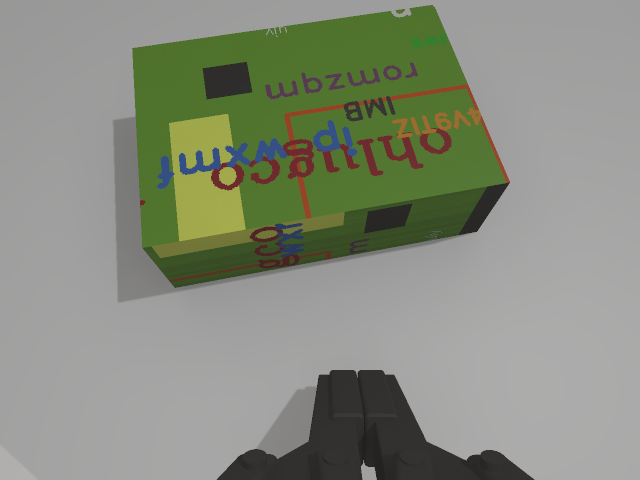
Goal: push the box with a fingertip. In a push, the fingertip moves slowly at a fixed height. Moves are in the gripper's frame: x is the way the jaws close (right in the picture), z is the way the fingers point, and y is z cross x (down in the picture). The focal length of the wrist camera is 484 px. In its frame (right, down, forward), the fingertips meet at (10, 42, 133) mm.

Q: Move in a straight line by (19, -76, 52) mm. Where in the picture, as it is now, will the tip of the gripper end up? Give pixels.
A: (403, 123)

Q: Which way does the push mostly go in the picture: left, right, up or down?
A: up

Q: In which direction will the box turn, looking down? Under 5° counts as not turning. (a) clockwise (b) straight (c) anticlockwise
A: c

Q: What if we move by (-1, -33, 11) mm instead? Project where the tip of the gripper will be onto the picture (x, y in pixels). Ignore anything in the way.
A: (353, 266)

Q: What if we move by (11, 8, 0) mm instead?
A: (397, 417)
